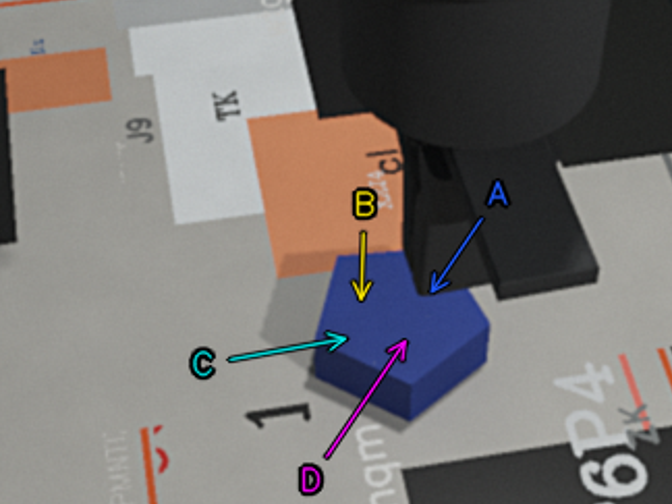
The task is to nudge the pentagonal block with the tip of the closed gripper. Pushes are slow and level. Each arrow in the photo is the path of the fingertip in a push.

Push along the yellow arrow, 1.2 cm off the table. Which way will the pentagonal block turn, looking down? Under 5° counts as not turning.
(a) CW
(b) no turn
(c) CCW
c
